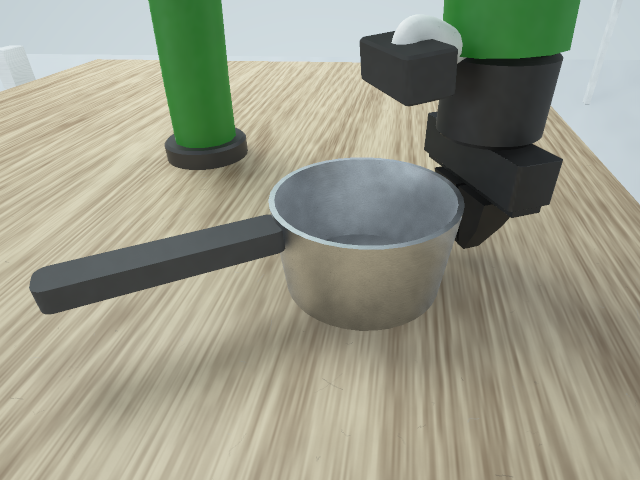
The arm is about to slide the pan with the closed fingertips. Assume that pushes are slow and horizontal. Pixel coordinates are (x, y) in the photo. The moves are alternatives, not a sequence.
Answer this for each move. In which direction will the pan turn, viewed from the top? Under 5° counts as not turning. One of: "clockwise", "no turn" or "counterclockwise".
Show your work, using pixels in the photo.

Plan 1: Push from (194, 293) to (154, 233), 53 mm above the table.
Center of mass: (350, 249)
Looking along the push, its line passes 107 mm left of the center of mass.
Pushing on the left turns it clockwise.
Answer: clockwise

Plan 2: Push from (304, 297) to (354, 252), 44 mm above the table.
Center of mass: (350, 249)
Looking along the push, its line passes 17 mm right of the center of mass.
Pushing on the right turns it counterclockwise.
Answer: counterclockwise
